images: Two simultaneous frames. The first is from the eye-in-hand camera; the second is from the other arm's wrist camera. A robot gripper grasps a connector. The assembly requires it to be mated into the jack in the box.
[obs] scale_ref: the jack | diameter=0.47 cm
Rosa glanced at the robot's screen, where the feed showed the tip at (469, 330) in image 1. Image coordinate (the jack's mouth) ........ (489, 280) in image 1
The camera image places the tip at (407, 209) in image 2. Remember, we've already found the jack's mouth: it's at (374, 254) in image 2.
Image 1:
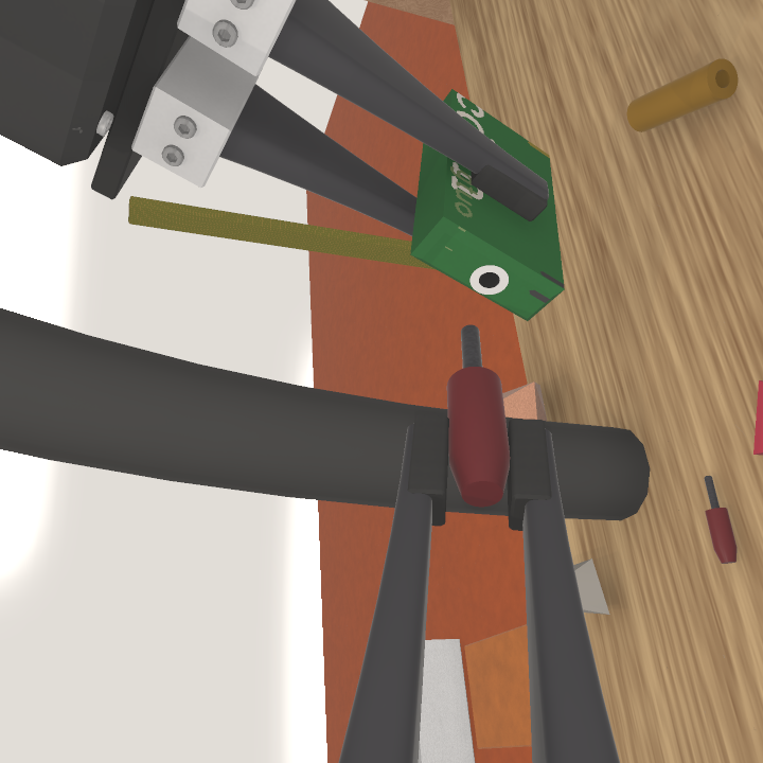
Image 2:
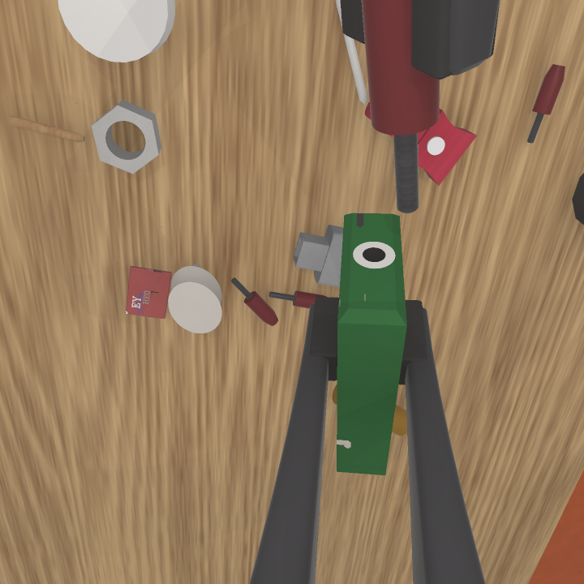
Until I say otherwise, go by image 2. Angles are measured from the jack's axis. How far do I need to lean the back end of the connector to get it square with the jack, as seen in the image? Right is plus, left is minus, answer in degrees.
7°

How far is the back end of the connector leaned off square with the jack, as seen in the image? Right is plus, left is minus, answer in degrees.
-7°

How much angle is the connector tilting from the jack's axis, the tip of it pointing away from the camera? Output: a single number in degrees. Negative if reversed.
1

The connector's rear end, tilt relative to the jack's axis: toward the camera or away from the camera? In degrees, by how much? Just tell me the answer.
toward, 1°
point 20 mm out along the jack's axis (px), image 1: (489, 344)
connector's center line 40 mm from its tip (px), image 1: (480, 472)
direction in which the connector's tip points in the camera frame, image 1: [0.05, -0.67, 0.74]
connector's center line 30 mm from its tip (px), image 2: (402, 42)
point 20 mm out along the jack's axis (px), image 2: (379, 168)
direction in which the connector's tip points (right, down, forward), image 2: [0.18, 0.71, 0.68]
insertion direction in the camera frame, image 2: [0.06, 0.72, 0.69]
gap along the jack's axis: 12.0 mm
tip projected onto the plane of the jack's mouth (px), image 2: (402, 258)
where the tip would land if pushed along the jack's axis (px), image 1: (470, 293)

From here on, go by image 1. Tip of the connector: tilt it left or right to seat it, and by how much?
Right by 4°

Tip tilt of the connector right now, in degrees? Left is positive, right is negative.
+4°
